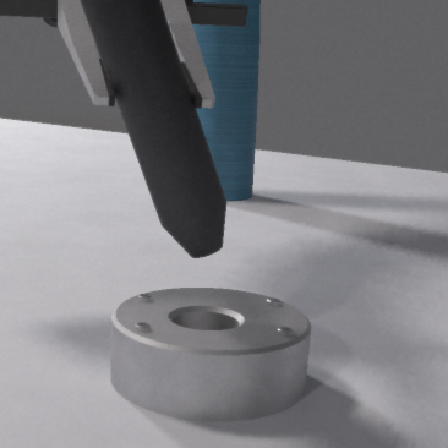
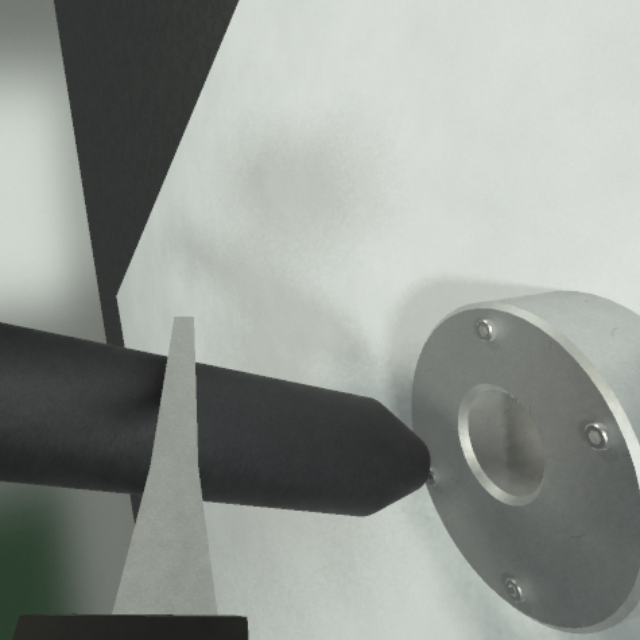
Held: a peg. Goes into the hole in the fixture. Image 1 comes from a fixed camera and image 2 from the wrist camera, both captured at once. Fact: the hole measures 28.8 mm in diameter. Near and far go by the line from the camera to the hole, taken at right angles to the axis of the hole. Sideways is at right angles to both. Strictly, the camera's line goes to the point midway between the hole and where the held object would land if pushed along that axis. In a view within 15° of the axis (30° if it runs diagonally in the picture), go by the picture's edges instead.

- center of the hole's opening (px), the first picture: (206, 317)
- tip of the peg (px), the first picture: (206, 250)
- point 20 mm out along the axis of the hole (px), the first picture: (208, 272)
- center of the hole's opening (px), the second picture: (497, 443)
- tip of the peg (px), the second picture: (410, 462)
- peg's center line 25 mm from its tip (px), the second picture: (335, 451)
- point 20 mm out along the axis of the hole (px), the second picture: (437, 457)
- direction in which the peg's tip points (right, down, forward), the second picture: [0.86, 0.26, 0.45]
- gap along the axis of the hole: 29 mm
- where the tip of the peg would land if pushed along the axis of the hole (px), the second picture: (500, 441)
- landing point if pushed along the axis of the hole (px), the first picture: (203, 317)
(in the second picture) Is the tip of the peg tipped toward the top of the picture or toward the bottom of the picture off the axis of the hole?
down
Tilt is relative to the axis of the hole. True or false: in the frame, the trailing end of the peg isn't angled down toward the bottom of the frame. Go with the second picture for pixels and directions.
True
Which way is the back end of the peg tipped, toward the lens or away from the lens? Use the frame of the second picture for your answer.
Toward the lens
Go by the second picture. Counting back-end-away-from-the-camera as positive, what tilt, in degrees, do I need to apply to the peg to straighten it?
16 degrees
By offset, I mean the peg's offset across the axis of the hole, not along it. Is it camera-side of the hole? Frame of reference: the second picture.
Yes.
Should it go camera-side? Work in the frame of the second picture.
No.
